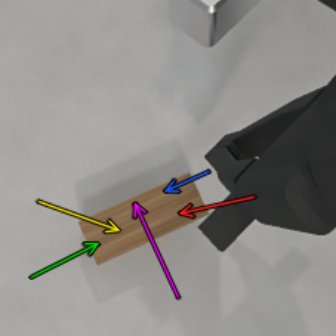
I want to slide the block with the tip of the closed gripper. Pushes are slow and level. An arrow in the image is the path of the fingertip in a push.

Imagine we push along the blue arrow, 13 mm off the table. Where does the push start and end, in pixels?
From (208, 171) to (165, 190)

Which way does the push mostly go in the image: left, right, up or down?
left

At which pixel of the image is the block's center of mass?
(141, 221)

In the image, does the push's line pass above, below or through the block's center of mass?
Above it

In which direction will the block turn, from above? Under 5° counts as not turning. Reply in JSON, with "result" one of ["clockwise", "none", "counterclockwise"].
{"result": "counterclockwise"}
